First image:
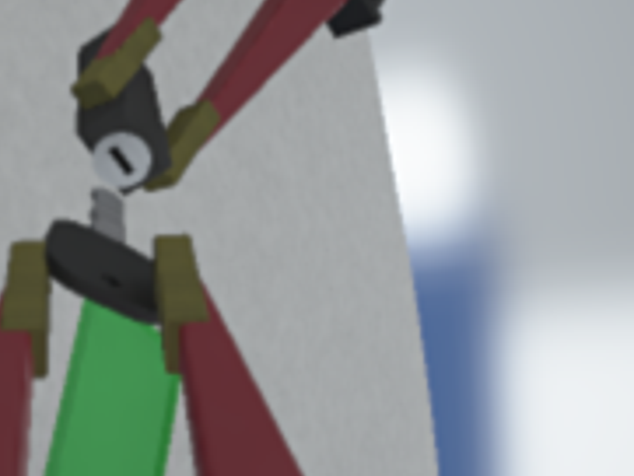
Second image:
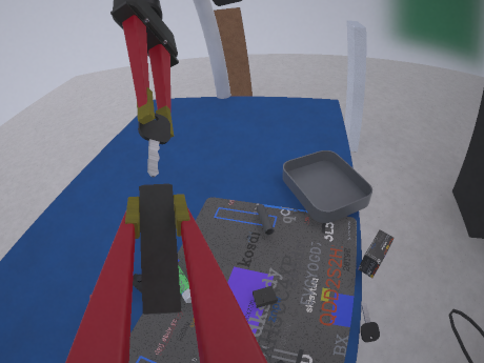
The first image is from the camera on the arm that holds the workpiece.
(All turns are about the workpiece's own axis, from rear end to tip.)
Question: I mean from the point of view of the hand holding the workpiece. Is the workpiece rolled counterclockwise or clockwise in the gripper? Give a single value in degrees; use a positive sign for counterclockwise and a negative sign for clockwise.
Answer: -30
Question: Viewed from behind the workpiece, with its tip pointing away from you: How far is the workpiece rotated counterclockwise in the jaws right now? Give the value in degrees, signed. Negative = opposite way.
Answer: -30
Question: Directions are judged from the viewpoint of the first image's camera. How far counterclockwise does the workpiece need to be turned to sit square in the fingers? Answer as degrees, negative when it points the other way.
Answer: 30
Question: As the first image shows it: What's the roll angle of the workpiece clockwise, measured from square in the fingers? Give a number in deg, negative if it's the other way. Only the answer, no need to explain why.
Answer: 30
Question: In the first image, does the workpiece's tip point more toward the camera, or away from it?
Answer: Away
